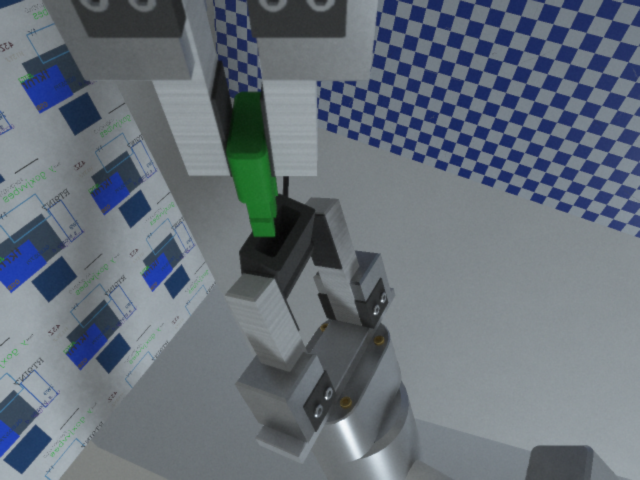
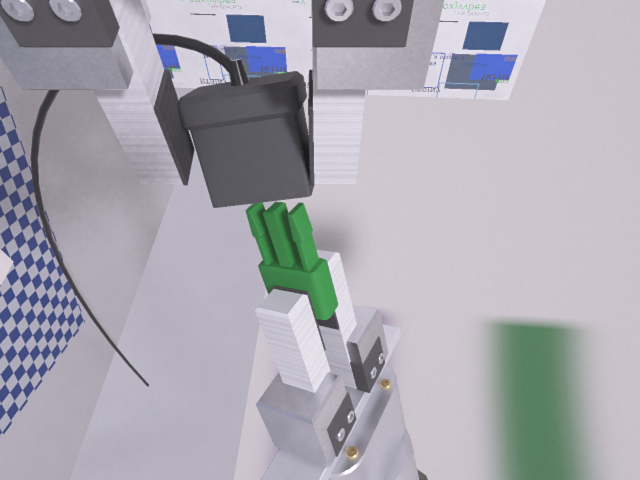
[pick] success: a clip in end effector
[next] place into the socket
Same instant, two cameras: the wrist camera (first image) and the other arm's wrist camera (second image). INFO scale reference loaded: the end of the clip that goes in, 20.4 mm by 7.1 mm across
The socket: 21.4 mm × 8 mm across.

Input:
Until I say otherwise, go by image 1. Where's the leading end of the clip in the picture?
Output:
(266, 213)
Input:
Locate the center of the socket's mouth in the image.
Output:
(278, 230)
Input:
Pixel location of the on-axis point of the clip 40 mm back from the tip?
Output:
(250, 127)
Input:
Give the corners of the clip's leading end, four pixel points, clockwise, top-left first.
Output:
(257, 191), (278, 191), (274, 236), (253, 236)
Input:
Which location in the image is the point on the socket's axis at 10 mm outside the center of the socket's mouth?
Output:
(279, 214)
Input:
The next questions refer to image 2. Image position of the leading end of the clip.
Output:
(274, 206)
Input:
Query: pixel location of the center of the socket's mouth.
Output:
(266, 191)
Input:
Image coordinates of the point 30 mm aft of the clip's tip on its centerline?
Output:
(297, 281)
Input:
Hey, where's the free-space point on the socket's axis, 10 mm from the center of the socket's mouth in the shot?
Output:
(273, 221)
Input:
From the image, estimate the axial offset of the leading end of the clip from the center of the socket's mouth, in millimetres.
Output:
7.1 mm
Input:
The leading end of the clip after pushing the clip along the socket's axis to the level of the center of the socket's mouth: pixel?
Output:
(269, 185)
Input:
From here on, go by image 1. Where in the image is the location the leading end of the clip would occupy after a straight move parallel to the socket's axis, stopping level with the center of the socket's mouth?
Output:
(266, 224)
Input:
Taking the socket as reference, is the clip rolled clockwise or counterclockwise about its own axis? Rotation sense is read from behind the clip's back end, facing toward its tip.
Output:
Counterclockwise
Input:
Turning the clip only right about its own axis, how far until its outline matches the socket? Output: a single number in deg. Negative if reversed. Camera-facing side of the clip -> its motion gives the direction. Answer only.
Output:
-24
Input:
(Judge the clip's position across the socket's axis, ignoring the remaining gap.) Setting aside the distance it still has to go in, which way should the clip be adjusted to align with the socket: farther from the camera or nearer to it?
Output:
Nearer
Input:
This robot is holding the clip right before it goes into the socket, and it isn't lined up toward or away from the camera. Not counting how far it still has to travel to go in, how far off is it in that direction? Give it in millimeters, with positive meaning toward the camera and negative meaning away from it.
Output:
-2.3 mm
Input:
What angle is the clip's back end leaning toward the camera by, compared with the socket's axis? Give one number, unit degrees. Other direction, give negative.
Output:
0
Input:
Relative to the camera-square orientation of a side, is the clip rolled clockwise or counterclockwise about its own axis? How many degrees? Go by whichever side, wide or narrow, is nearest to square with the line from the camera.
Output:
Clockwise, 12°
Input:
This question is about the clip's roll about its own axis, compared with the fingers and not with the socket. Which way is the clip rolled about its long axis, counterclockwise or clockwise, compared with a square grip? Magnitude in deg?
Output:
0°
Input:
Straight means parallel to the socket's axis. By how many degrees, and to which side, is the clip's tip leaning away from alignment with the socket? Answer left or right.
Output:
6 degrees, right
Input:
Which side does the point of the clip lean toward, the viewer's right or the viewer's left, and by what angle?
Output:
The viewer's right, 6°
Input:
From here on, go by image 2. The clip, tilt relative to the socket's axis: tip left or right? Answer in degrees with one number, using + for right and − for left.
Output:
-4
